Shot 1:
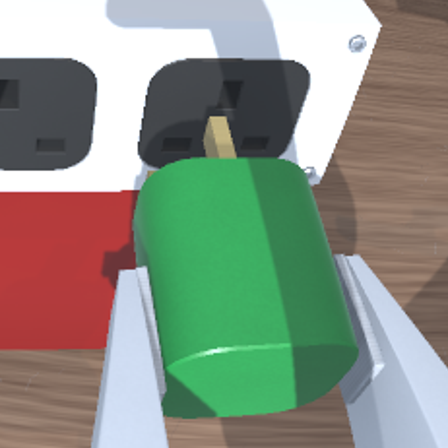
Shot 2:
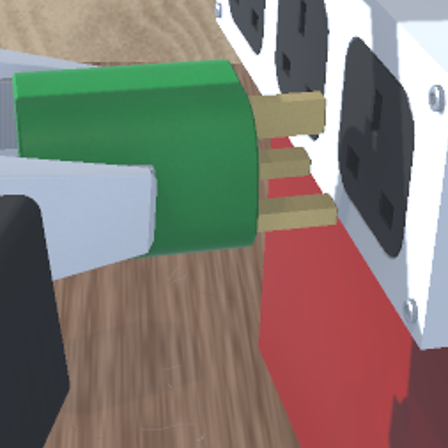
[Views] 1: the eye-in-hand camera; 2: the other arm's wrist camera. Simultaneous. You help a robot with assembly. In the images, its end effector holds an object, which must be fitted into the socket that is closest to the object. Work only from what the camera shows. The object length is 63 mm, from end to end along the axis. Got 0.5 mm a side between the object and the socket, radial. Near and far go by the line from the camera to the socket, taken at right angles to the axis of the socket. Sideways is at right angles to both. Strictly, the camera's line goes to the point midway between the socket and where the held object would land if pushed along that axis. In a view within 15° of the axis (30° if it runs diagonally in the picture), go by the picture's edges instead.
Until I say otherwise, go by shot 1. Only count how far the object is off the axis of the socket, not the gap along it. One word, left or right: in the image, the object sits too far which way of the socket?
left

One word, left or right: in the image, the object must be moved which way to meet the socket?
right

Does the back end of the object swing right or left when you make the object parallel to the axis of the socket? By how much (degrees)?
right, 3°

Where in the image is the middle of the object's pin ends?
(207, 149)

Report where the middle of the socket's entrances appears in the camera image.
(224, 118)

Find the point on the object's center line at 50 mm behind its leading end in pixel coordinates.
(243, 328)

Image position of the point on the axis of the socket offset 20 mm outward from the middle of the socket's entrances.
(242, 174)

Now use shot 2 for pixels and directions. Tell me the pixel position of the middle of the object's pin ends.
(322, 144)

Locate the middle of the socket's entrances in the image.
(372, 145)

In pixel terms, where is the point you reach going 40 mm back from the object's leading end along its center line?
(133, 159)

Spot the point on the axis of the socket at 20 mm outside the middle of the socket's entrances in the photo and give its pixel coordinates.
(280, 151)

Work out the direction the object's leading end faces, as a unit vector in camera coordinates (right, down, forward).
[0.97, -0.08, 0.23]

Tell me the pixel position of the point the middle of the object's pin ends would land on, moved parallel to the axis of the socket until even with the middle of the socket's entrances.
(362, 141)

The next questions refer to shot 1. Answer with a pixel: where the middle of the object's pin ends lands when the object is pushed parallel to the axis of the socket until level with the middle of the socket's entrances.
(200, 124)
